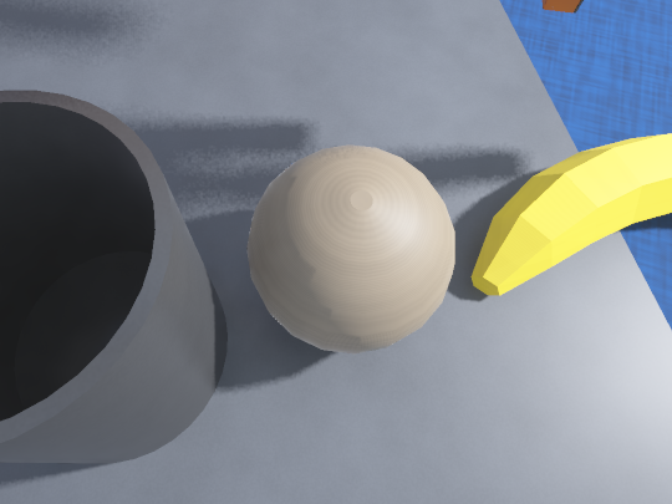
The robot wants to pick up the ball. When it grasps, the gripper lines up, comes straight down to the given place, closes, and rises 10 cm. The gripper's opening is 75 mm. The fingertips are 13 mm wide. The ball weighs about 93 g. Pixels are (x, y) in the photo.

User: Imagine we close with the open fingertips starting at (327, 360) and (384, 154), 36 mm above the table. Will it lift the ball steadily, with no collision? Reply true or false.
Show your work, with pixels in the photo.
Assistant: Way in: clear.
The fingers overlap it by 31 mm from their tips.
Width at the pads: 66 mm
Once gripped, the pads press on it about 10° from head-on.
Weight: about 93 g
Center of mass: (349, 248), 3 mm horizontally from the middle of where it's gripped
The pads can hold that.
Answer: true
